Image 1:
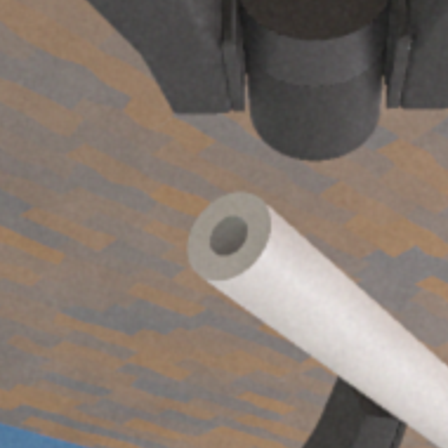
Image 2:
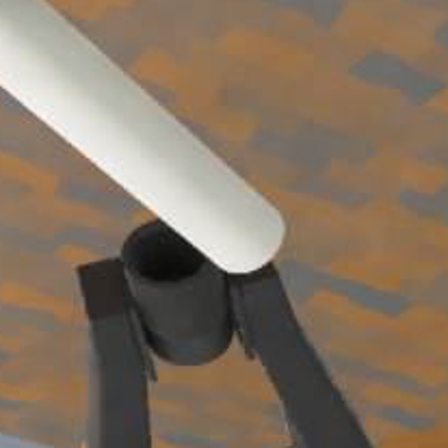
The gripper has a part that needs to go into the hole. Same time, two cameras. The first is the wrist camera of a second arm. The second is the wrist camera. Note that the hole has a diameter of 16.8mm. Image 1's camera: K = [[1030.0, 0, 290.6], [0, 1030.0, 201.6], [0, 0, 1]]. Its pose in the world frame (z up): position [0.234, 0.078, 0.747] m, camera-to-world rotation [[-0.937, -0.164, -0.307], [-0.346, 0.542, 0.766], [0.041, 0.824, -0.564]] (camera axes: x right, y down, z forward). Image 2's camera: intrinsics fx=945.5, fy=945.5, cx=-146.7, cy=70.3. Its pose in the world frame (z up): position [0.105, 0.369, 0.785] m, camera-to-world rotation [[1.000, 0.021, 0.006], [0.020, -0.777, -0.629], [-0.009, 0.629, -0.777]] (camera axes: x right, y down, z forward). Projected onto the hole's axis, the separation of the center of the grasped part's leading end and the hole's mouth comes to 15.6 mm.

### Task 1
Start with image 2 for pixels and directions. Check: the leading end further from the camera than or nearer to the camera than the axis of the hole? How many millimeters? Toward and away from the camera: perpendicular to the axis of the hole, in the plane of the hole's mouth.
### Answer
13 mm nearer

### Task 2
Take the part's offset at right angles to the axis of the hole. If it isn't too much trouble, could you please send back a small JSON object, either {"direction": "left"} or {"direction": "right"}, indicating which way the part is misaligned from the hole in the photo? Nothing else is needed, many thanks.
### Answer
{"direction": "right"}

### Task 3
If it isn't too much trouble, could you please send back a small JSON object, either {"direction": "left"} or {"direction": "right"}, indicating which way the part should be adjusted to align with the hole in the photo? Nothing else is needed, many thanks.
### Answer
{"direction": "left"}

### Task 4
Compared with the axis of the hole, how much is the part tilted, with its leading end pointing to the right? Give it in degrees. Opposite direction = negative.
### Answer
26
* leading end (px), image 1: [228, 235]
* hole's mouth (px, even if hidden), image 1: [314, 106]
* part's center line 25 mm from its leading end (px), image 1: [296, 290]
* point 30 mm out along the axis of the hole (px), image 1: [315, 199]
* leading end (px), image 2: [246, 237]
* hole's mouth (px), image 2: [167, 251]
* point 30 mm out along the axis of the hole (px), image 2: [144, 159]
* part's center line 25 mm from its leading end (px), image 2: [175, 175]
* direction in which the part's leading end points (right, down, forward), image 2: [0.73, 0.56, 0.38]
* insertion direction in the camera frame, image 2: [0.35, 0.77, 0.54]
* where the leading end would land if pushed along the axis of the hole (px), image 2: [256, 285]
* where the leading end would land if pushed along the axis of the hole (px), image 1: [221, 187]
